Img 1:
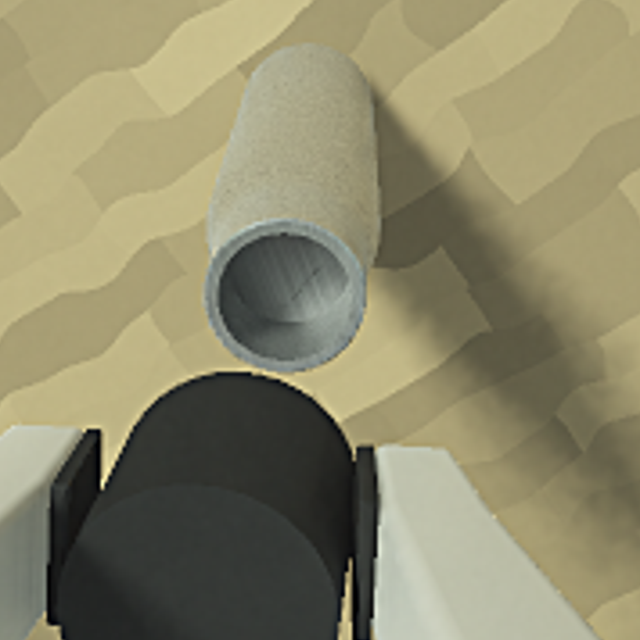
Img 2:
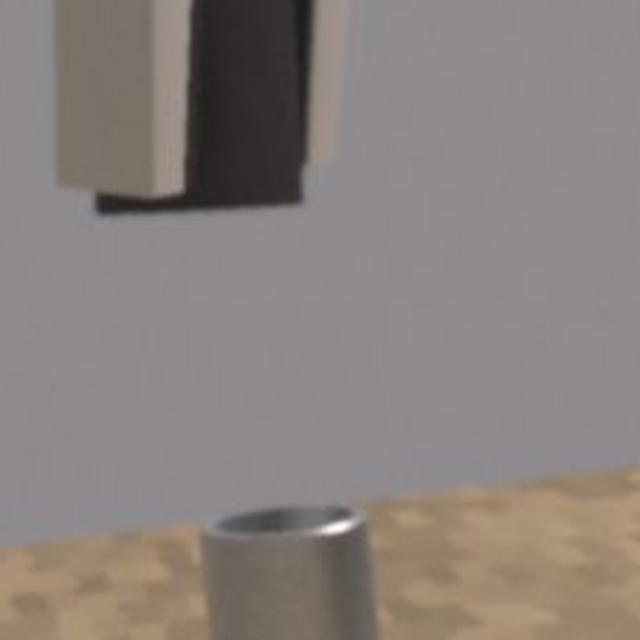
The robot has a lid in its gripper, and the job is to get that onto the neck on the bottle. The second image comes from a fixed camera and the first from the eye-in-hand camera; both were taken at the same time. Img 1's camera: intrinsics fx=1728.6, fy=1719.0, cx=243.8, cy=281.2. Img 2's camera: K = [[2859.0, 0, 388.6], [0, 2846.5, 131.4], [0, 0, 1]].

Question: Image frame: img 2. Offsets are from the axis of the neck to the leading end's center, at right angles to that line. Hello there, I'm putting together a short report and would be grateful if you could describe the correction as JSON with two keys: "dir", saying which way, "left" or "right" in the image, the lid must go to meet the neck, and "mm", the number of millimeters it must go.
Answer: {"dir": "right", "mm": 5.7}

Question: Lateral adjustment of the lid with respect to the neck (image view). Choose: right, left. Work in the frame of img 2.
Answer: Right

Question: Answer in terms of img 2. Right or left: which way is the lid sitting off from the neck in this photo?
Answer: left

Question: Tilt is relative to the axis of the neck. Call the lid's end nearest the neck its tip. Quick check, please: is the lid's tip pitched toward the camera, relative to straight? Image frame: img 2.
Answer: Yes

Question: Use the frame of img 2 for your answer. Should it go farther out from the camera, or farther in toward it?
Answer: Farther in toward the camera, 6.4 mm.

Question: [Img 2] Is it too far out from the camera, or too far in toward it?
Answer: Too far out from the camera, 6.4 mm.

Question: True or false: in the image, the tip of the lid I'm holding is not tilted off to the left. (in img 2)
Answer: False
